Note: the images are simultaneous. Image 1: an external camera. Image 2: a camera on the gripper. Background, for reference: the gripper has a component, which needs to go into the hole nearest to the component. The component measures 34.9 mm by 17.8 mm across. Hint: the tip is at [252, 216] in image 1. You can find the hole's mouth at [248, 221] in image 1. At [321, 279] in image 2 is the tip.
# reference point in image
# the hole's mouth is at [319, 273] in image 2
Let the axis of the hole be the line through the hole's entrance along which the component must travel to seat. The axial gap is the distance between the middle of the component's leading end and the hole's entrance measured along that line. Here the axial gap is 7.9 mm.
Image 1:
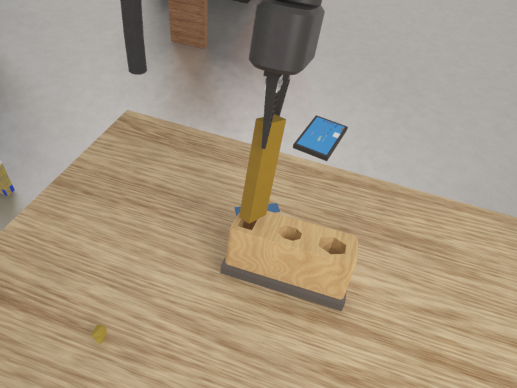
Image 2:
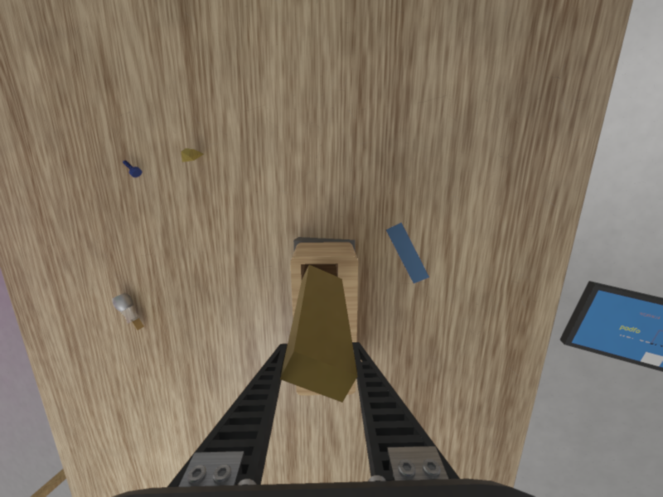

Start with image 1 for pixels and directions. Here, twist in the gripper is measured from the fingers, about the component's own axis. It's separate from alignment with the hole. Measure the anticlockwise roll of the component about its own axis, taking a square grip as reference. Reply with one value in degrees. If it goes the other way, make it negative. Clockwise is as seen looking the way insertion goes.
-25

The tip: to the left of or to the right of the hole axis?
Right

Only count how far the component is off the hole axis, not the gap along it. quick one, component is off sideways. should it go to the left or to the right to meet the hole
to the left

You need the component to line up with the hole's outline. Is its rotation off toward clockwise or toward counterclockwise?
It's off toward clockwise.

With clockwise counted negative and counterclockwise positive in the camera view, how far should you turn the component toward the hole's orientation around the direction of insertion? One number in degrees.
+25°

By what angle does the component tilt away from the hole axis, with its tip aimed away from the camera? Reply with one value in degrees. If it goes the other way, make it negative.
0

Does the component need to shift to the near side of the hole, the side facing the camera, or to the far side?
near

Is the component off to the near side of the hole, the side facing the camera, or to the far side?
far
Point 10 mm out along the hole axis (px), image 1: [249, 214]
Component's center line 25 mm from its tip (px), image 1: [255, 199]
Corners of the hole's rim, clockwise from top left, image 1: [245, 212], [259, 216], [252, 230], [237, 226]
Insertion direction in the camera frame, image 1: [-0.17, 0.86, 0.49]
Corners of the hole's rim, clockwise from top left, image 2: [300, 264], [338, 263], [338, 282], [301, 282]
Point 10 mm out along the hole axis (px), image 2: [319, 276]
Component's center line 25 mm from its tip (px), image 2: [321, 290]
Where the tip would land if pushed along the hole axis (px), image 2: [321, 276]
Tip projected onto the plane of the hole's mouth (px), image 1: [251, 220]
